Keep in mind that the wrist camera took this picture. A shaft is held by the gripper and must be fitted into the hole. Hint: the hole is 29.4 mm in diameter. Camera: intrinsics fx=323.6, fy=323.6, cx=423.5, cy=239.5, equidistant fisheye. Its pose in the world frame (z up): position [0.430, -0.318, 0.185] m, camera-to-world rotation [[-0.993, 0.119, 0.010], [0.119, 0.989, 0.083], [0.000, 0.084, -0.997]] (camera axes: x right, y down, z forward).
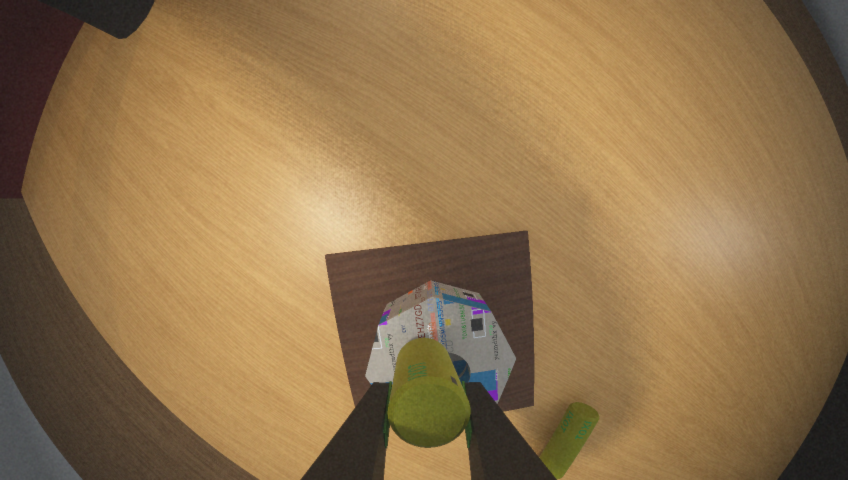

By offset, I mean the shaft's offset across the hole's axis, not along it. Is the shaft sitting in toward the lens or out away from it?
in

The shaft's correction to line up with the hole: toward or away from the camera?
Away

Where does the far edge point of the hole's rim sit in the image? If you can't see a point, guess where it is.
(446, 396)

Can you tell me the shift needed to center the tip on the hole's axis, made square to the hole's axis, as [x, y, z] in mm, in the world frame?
[-11.0, 13.2, 0.0]

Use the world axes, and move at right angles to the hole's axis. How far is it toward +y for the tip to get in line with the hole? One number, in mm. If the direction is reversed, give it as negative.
13.2

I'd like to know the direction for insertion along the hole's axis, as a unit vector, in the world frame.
[0.00, 0.00, -1.00]

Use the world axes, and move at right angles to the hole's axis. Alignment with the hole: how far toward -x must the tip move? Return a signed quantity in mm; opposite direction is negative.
11.0

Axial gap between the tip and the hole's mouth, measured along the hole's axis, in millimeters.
6.4 mm

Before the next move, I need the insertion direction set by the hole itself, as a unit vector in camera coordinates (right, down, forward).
[0.00, -0.08, 1.00]

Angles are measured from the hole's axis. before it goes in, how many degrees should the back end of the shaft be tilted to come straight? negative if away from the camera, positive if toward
-9.8°

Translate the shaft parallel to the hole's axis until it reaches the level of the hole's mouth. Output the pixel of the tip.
(423, 357)

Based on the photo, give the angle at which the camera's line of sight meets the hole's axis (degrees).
29.0°

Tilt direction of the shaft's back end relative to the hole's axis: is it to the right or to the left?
right

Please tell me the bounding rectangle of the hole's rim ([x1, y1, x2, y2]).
[419, 352, 470, 396]

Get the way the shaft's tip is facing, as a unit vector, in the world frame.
[0.05, 0.17, -0.98]

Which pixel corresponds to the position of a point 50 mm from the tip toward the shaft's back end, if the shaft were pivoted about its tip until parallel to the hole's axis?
(423, 415)

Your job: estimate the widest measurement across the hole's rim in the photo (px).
51 px

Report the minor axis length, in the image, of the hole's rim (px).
43 px

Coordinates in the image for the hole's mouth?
(445, 375)

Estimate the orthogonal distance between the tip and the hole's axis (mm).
17.2 mm
